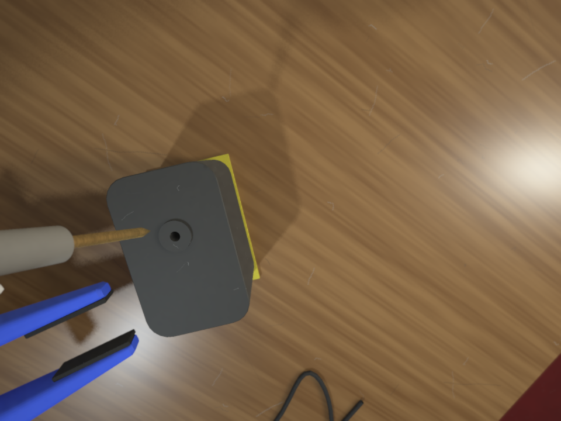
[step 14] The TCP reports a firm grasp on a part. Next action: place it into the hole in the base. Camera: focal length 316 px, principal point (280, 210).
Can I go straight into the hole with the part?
Not yet. Swing the part's rear end 14° right and 8° down in the image, pivoting on its tip. Shift the part 10.2 mm down in the image. Then slide it straight in.

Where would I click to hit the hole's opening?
(174, 236)

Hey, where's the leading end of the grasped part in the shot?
(149, 231)

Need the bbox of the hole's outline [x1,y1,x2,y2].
[169, 231, 180, 241]

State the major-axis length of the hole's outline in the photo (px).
11 px

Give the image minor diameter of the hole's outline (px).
10 px

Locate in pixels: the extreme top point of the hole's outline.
(174, 231)

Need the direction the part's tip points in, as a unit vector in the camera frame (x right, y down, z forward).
[0.20, -0.02, 0.98]

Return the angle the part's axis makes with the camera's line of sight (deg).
34°

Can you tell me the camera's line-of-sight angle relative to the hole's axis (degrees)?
22°

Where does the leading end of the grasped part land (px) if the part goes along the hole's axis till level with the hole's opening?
(172, 216)

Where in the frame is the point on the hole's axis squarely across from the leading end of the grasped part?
(152, 255)

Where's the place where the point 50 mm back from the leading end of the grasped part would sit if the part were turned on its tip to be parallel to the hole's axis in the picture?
(72, 281)

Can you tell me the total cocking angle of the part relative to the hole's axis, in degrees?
16°
